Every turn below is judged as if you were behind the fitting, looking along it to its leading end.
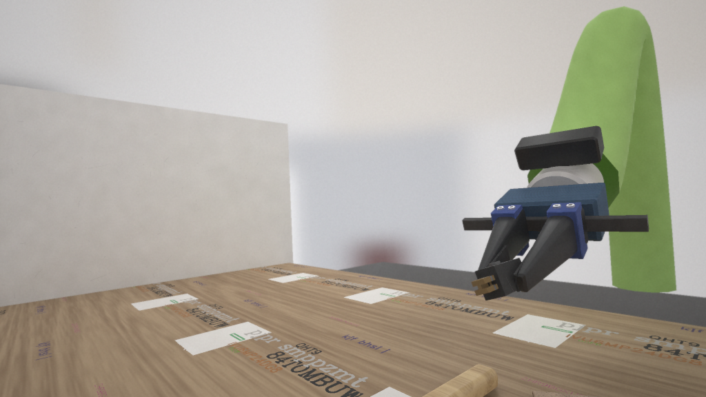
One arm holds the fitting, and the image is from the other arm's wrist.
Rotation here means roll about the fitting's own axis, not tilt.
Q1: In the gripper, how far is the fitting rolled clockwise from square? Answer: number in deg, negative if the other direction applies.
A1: 20
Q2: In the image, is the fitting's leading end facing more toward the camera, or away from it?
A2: toward
